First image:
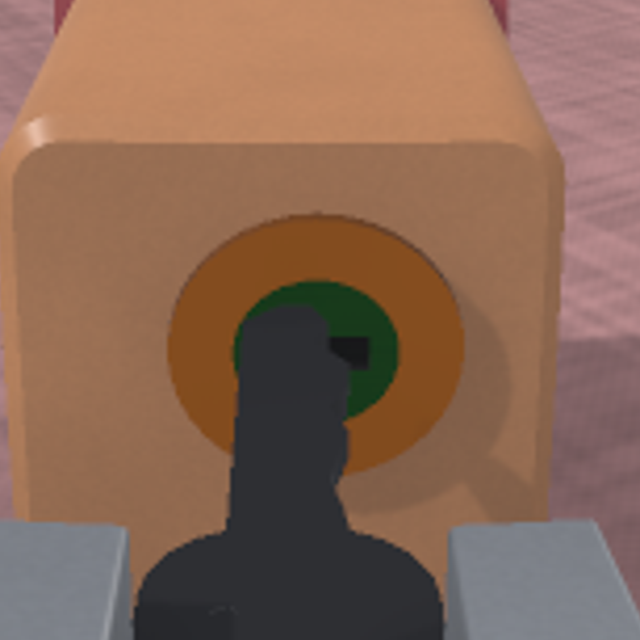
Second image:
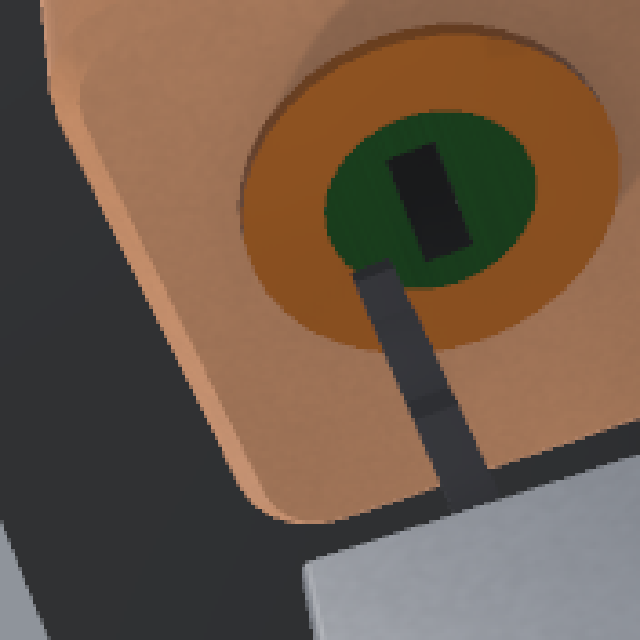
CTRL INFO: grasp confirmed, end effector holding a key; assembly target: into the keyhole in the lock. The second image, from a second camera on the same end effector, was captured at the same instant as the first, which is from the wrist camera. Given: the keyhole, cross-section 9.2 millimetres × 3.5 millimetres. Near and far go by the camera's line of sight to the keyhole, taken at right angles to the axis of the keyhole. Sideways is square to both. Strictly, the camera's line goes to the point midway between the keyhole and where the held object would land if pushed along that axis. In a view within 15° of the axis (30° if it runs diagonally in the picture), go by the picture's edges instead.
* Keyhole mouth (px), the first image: [316, 354]
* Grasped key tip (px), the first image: [295, 319]
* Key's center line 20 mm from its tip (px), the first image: [292, 448]
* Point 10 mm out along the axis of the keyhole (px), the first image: [318, 408]
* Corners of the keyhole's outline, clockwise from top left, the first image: [262, 336], [369, 336], [369, 371], [262, 371]
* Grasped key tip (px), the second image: [375, 279]
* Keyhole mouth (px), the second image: [430, 202]
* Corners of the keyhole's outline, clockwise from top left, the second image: [385, 159], [434, 140], [473, 244], [425, 262]
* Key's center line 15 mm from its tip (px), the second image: [435, 413]
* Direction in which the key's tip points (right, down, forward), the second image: [-0.07, -0.57, 0.82]
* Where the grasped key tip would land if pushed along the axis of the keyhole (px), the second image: [365, 249]
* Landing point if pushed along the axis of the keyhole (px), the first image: [295, 301]
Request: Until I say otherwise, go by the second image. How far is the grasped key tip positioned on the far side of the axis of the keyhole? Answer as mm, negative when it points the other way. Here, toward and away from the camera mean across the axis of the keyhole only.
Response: 2.0
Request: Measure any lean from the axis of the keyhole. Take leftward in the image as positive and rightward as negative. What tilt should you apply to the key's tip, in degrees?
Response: -3°
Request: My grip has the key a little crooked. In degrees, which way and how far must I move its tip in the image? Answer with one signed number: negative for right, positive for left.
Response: -3°
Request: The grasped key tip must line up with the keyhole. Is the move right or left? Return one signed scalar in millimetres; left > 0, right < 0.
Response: -5.2
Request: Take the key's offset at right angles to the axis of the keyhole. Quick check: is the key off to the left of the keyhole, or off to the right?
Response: It's off to the left.
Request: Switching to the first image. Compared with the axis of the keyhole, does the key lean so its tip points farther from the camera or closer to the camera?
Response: Closer
